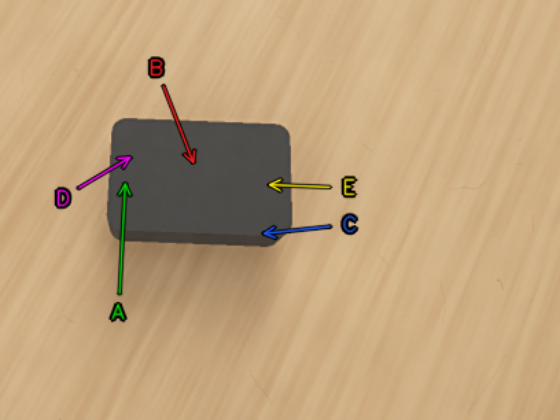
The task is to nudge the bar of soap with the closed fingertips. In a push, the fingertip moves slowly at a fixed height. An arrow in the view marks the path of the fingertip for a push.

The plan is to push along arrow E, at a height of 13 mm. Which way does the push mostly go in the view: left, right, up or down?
left

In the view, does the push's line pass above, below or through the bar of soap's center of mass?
Through it

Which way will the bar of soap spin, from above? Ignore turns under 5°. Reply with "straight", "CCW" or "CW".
straight
